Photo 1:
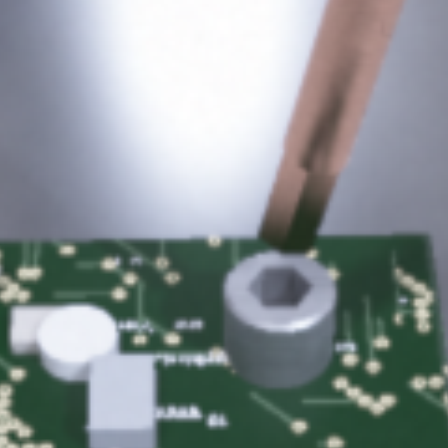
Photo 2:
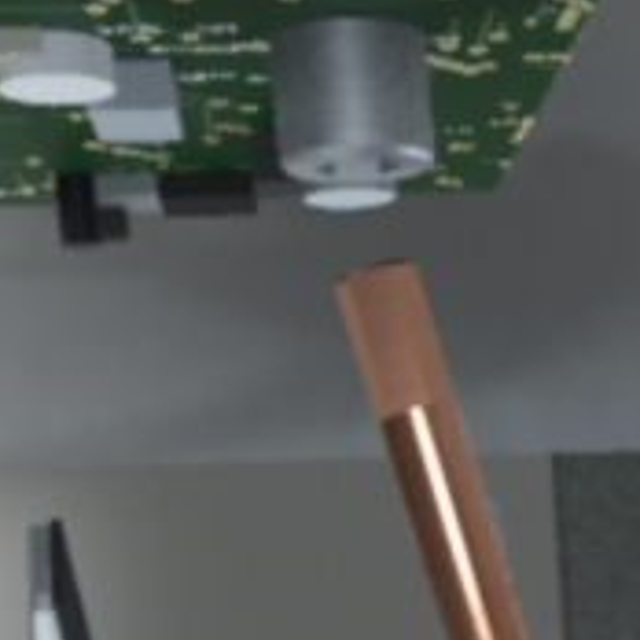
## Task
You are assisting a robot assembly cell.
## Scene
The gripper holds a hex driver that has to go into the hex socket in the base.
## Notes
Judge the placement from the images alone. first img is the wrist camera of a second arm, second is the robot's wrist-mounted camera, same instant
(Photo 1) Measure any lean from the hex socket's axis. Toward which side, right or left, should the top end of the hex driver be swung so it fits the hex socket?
left
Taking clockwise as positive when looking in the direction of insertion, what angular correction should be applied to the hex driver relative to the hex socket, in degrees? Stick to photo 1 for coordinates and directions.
14°
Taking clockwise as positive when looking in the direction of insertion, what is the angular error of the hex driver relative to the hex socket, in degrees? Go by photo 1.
-14°
